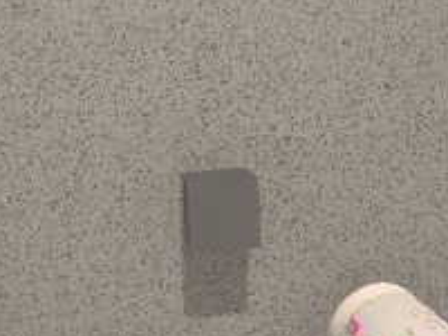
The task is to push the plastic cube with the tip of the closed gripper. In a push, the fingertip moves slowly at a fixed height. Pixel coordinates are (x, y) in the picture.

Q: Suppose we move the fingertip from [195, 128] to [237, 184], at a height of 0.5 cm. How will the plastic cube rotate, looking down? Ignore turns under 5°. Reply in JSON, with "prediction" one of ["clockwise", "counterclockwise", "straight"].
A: {"prediction": "clockwise"}
